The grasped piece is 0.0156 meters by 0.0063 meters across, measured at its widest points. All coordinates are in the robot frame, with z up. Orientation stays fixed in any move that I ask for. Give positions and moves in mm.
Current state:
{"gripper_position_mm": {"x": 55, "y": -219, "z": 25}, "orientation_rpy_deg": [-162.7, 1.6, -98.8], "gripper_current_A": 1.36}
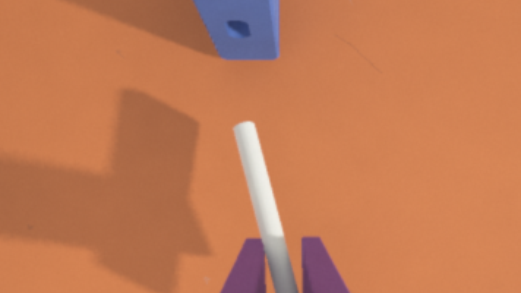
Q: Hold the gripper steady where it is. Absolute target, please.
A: {"x": 55, "y": -219, "z": 25}
